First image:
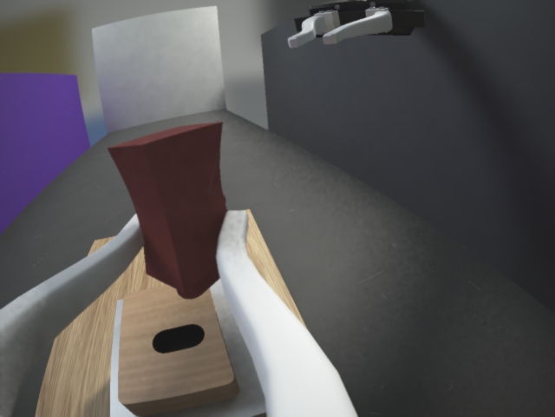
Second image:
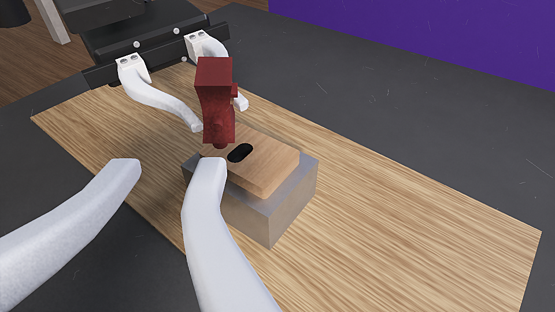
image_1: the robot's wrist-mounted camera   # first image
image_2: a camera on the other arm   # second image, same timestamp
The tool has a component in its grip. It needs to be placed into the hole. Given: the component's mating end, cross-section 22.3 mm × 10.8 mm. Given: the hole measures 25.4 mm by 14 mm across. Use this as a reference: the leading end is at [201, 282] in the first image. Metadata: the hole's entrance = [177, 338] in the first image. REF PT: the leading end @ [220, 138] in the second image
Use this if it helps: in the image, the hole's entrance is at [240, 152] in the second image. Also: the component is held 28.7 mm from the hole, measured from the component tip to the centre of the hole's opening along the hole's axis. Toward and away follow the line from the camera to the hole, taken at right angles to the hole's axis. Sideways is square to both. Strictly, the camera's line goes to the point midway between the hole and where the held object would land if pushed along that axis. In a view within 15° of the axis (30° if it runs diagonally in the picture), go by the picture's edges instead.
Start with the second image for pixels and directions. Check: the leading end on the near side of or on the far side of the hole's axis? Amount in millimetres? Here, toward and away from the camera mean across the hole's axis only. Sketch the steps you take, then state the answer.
The second image: leading end at [220, 138], hole at [240, 152]
The first image: leading end at [201, 282], hole at [177, 338]
Let g be the gap along the axis, d the offset away from the second image's camera, and s the offset to the right in the second image
s ≈ -13.3 mm
In the second image it looks 11.6 mm out along the axis: 0.73 g + 0.69 d + 0.02 s = 11.6
In the first image it looks 15.4 mm out along the axis: 0.66 g - 0.38 d + 0.65 s = 15.4
Solving: g = 28.8 mm, d = -13.3 mm
Answer: 13.3 mm to the near side
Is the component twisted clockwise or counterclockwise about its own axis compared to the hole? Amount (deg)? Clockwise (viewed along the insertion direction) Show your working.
Across its leading end, its midline runs from [213, 138] to [227, 138]
Matched to the hole, that would run from [215, 135] to [226, 141]
So it's rolled about 40° counterclockwise
Answer: 40° counterclockwise
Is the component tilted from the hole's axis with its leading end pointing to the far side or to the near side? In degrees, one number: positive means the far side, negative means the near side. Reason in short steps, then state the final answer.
If it were straight, the component would be seen about 49° from end-on
It's seen about 46° from end-on
Its rear end leans 49 - 46 = 3° to the near side, so its leading end points to the far side
Answer: 3
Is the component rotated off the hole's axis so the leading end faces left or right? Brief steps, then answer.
Leading end at [220, 138]
50 mm back along its center line: [215, 80]
If it were straight, that would be at [210, 78]
The difference has a component of 4.2 px right
At about 1.64 px/mm, that's 4.2 / 1.64 = 2.6 mm
Its rear end leans asin(2.6 / 50) = 3° that way, so its leading end points left
Answer: left
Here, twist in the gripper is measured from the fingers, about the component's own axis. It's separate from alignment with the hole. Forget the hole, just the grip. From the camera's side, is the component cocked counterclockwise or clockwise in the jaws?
clockwise
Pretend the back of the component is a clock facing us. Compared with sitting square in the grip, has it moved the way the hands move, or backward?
It has moved the way the hands move, 31°.
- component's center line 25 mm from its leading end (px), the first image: [185, 225]
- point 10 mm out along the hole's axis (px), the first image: [170, 324]
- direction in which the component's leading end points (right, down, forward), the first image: [0.10, 0.91, 0.40]
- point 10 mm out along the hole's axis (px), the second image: [239, 143]
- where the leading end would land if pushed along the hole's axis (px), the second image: [225, 166]
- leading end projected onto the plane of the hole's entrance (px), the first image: [216, 328]
